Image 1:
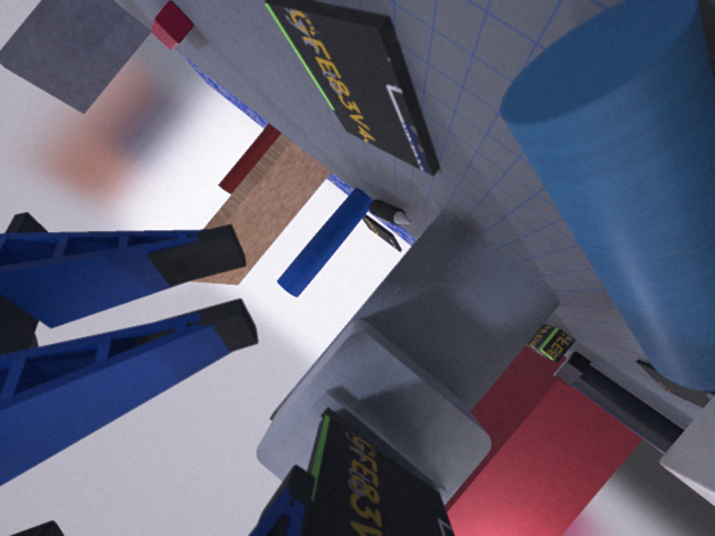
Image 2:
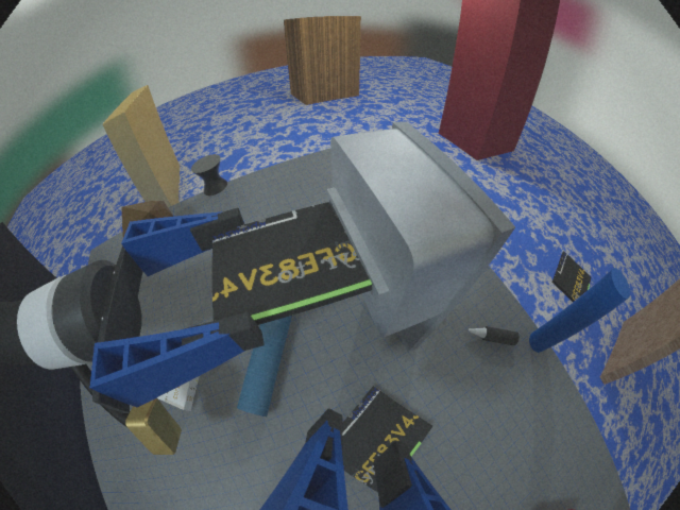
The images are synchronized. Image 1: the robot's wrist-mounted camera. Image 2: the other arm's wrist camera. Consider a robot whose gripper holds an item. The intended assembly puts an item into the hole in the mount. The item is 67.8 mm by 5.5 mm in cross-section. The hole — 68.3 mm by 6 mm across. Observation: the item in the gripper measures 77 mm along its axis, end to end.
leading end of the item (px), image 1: [379, 457]
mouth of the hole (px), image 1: [377, 455]
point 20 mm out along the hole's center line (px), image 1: [379, 482]
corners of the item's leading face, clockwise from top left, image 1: [325, 414], [439, 492], [433, 501], [319, 423]
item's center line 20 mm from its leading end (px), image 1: [382, 484]
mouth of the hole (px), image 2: [348, 241]
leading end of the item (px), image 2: [347, 239]
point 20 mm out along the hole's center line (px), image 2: [313, 251]
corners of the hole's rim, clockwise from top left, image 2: [329, 198], [373, 290], [372, 296], [329, 205]
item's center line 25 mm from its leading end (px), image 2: [303, 251]
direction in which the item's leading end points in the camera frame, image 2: [0.94, -0.27, 0.19]
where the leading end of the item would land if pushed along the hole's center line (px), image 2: [347, 239]
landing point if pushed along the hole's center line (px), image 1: [379, 457]
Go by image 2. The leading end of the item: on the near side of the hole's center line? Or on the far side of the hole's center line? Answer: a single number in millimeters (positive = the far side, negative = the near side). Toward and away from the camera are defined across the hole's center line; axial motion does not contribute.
1
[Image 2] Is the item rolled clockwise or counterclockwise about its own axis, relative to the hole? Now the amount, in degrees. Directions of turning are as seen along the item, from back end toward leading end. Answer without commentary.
counterclockwise, 6°
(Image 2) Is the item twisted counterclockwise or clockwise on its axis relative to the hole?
counterclockwise
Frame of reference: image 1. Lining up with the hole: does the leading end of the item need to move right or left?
left
